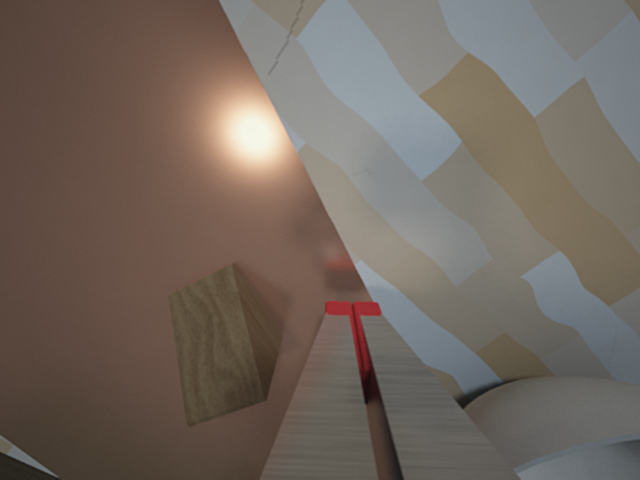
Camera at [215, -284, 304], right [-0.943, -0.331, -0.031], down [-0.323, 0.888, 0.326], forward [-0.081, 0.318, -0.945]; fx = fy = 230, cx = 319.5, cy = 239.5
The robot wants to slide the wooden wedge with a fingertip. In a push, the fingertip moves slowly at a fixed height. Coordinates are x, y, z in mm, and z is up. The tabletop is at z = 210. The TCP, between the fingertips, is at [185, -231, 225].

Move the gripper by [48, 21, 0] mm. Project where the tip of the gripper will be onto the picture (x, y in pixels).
[226, 320]

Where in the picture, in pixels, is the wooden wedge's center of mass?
[226, 341]

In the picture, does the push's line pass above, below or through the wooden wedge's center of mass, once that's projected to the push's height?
Above it

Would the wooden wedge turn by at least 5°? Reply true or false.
true
